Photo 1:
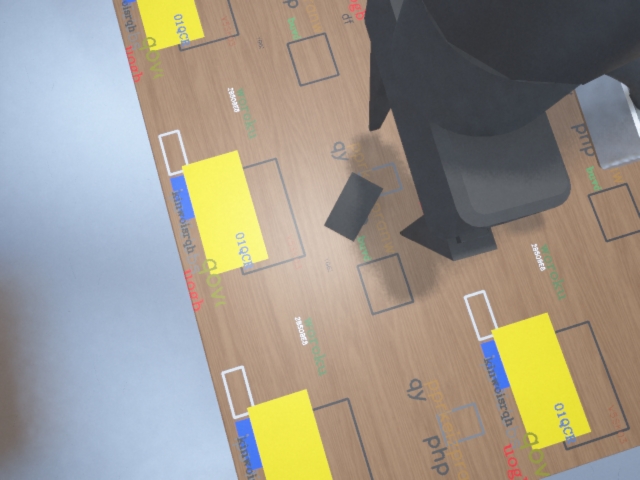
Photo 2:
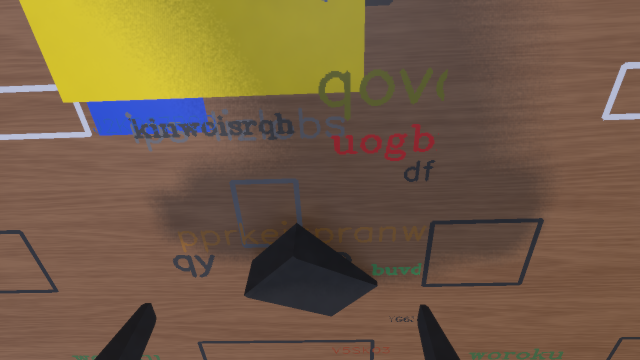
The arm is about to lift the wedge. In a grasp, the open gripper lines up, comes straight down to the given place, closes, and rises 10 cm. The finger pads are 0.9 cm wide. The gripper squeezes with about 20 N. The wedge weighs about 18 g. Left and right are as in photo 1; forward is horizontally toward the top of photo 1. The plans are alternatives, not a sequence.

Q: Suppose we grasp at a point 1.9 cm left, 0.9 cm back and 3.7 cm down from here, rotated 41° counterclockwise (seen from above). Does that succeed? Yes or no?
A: Yes

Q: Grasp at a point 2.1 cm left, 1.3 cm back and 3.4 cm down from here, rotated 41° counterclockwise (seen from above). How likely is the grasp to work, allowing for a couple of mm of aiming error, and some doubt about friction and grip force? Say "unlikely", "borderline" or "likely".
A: borderline

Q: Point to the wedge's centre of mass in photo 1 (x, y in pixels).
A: [355, 202]
